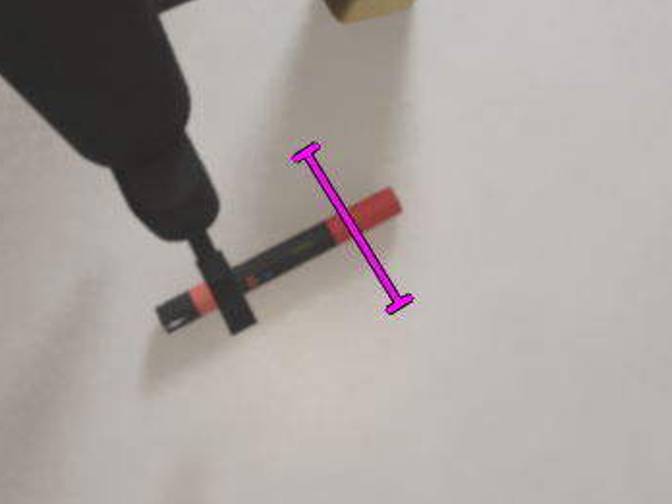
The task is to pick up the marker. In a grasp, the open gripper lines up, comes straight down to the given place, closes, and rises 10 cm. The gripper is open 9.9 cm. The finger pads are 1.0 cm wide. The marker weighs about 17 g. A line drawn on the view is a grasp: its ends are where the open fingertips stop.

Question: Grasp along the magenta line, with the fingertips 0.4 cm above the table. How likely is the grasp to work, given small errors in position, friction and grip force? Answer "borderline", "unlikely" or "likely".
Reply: likely
